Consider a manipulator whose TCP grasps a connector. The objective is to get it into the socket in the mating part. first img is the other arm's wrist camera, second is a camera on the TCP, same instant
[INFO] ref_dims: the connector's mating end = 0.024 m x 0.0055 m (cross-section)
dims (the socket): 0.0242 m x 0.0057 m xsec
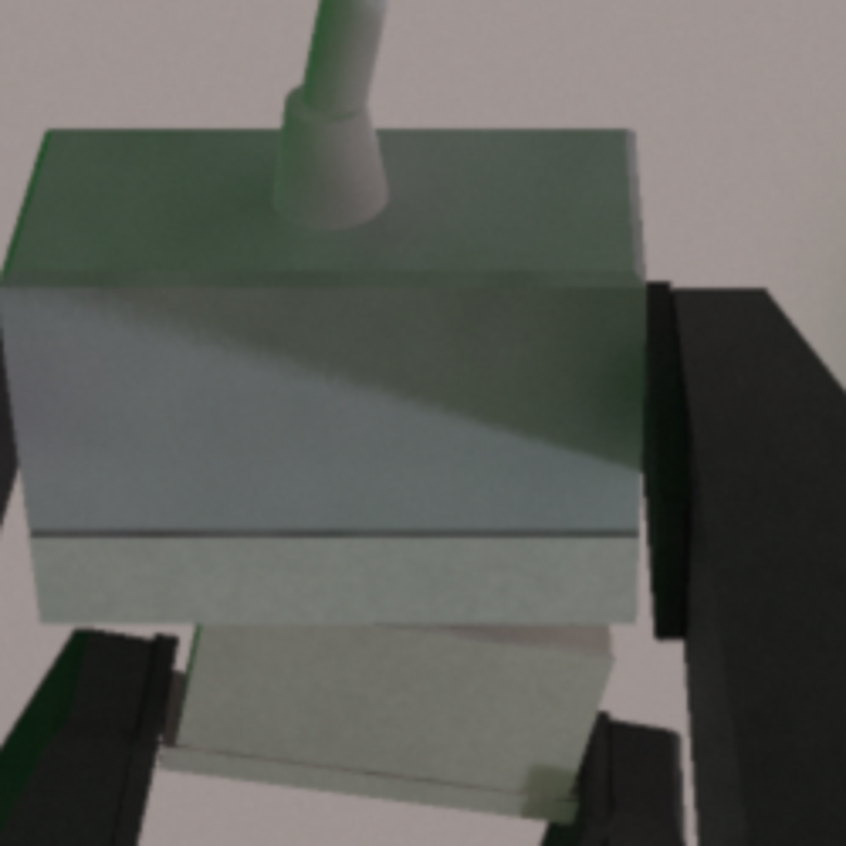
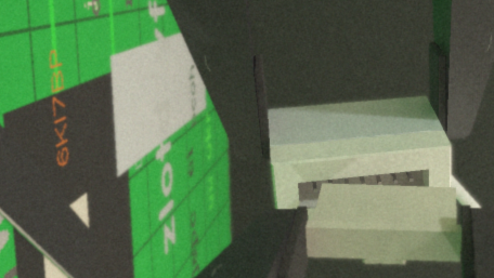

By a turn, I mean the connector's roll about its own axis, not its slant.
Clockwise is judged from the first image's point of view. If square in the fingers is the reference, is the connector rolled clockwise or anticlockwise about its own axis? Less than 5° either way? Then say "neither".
neither
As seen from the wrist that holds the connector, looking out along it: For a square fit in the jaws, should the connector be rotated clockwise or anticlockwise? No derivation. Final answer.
anticlockwise
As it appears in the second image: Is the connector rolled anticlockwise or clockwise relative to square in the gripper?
clockwise
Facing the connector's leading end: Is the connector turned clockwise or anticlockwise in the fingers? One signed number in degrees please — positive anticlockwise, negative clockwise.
2
